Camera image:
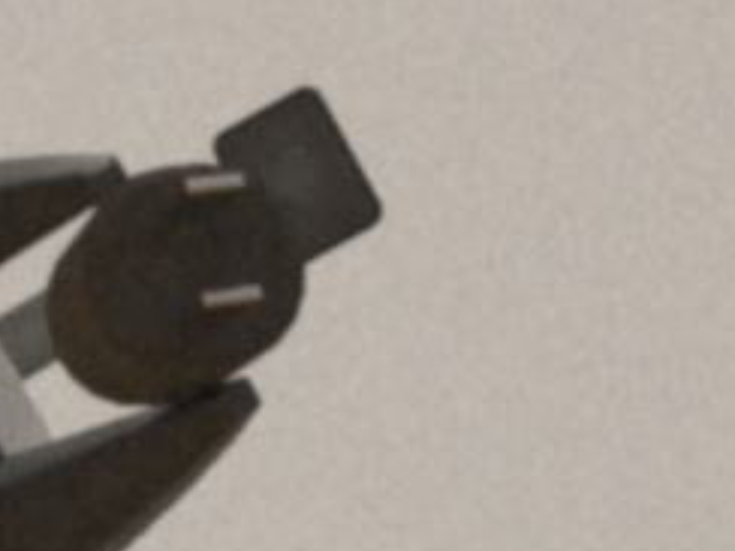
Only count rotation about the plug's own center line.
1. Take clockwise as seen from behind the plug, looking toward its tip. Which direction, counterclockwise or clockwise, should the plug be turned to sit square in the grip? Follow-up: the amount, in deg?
24 degrees clockwise
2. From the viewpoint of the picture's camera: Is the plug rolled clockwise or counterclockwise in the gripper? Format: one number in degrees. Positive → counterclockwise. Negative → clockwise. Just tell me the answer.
-24
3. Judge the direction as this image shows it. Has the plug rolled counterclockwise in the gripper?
No
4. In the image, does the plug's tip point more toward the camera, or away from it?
Toward
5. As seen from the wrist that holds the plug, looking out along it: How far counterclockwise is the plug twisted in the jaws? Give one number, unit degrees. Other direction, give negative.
24
